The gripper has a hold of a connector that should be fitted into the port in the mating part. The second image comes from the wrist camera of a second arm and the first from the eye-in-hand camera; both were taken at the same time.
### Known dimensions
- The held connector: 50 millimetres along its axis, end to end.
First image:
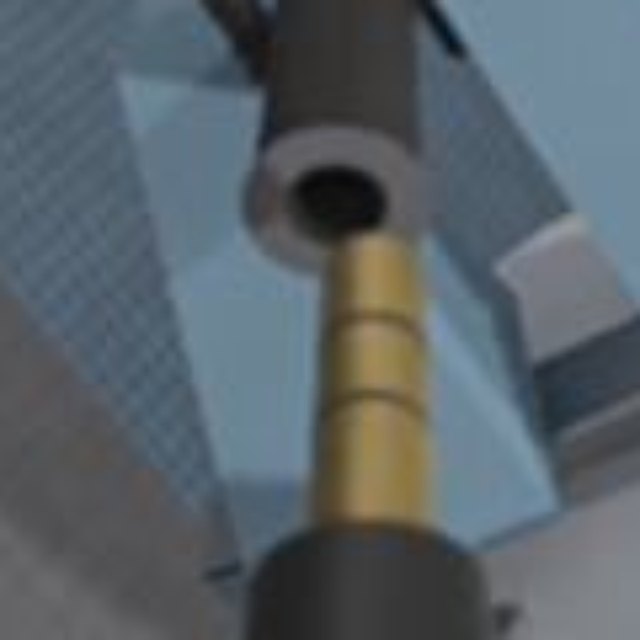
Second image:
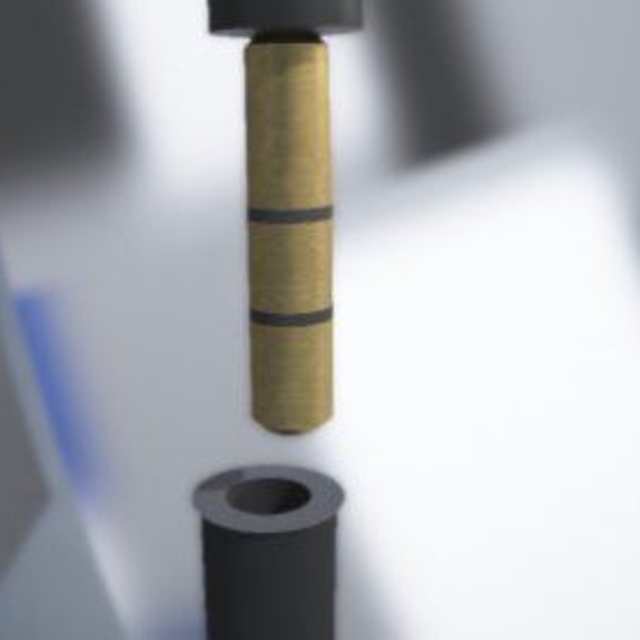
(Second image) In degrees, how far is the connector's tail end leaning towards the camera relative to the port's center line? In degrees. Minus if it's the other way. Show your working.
If it were straight, the connector would be seen about 67° from end-on
It's seen about 67° from end-on
Its tail end leans 67 - 67 = 0°
=> 0
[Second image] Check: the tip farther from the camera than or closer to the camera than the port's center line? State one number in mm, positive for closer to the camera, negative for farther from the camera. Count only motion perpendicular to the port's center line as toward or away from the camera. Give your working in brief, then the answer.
The second image: tip at (292, 425), port at (268, 495)
The first image: tip at (372, 268), port at (336, 205)
Let g be the gap along the axis, d the offset away from the second image's camera, and s the offset to the right in the second image
s ≈ 1.9 mm
In the second image it looks 5.5 mm out along the axis: 0.88 g + 0.47 d - 0.01 s = 5.5
In the first image it looks 4.0 mm out along the axis: 0.54 g - 0.71 d - 0.44 s = 4.0
Solving: g = 7.0 mm, d = -1.5 mm
=> 1.5
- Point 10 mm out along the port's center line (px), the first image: (332, 291)
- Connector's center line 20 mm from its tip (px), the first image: (370, 472)
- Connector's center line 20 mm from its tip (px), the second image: (288, 169)
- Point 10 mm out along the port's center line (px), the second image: (266, 384)
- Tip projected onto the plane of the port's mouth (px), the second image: (293, 503)
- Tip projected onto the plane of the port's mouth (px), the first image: (373, 209)
